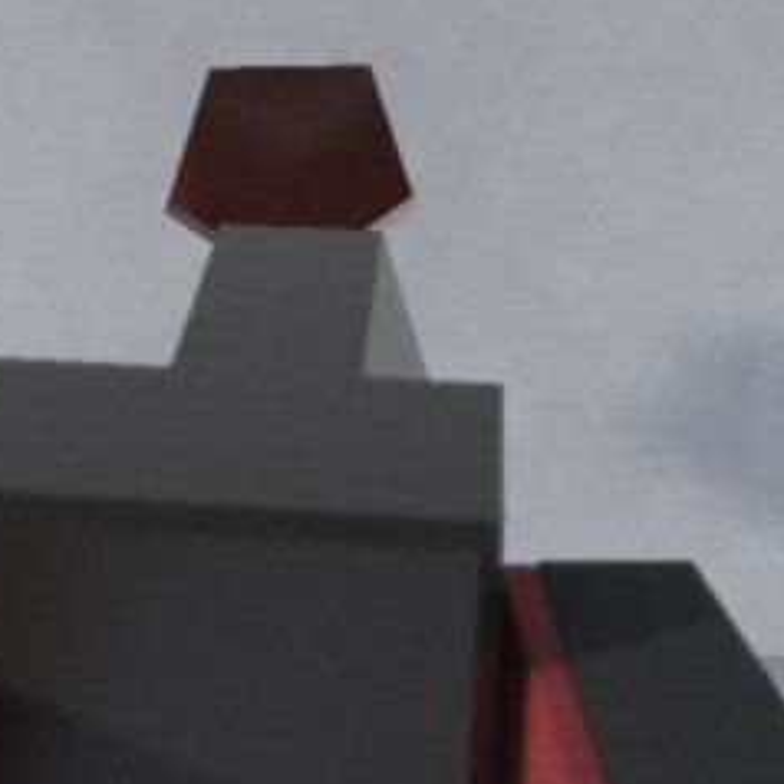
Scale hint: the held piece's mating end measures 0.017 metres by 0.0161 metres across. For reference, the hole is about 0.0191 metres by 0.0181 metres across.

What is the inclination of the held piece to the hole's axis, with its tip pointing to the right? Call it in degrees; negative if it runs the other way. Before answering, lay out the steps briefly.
Tip at (301, 325)
50 mm back along its center line: (209, 736)
If it were straight, that would be at (329, 731)
The difference has a component of 120.2 px to the left
At about 22.38 px/mm, that's 120.2 / 22.38 = 5.4 mm
Its rear end leans asin(5.4 / 50) = 6° that way, so its tip points to the right
Answer: +6

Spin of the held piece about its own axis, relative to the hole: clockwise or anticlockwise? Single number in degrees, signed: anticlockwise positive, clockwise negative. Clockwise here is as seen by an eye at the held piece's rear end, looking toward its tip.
-1

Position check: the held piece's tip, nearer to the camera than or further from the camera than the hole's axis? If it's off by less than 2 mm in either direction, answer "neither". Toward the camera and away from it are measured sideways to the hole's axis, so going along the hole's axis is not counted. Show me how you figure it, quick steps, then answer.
Tip at (301, 325), hole at (290, 171)
Gap along the axis ≈ 21.3 mm
Pushed straight in, it lands at (293, 222)
Its miss has a component of 50.9 px further from the camera
Scale that way ≈ 12.71 px/mm
Offset = 50.9 / 12.71 = 4.0 mm
Answer: further

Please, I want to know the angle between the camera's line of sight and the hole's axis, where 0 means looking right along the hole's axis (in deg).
17°

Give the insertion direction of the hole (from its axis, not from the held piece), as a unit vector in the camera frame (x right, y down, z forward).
[0.05, -0.32, 0.95]

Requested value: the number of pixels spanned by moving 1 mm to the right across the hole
13.5

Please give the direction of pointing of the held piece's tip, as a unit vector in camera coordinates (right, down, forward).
[0.16, -0.33, 0.93]

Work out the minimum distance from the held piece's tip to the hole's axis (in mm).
4.0 mm
